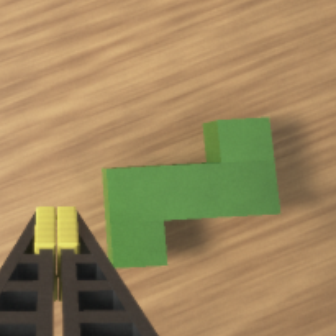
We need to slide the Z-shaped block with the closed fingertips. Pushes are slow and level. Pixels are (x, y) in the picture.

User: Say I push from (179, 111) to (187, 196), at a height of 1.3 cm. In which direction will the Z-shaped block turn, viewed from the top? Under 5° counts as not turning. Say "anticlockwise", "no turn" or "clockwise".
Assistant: no turn
